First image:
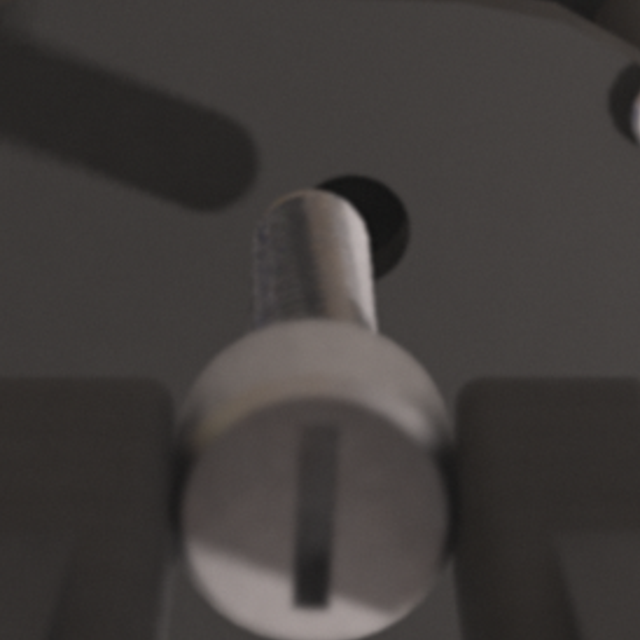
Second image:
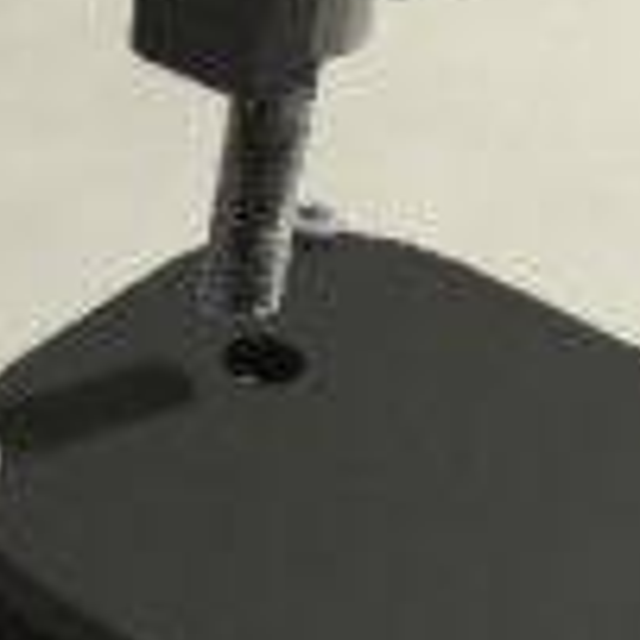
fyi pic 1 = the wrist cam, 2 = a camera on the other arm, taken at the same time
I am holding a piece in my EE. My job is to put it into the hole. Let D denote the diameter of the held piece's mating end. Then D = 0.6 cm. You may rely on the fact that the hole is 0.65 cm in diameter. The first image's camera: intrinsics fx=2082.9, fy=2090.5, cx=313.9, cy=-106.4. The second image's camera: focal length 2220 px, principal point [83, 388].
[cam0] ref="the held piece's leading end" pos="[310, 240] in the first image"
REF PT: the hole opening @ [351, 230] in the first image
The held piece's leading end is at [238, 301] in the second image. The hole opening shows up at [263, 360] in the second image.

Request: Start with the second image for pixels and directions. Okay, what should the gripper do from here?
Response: Shift the piece 2.5 mm right and 1.2 mm to the far side. Then slide it straight in.
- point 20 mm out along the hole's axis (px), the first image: [359, 390]
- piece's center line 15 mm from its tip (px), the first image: [312, 363]
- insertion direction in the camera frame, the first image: [0.00, -0.21, 0.98]
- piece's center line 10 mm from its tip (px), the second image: [257, 186]
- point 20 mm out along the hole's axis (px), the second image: [303, 134]
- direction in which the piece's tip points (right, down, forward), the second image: [-0.09, 0.79, 0.60]
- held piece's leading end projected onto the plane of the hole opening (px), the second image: [228, 363]
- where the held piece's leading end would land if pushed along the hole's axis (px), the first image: [310, 201]
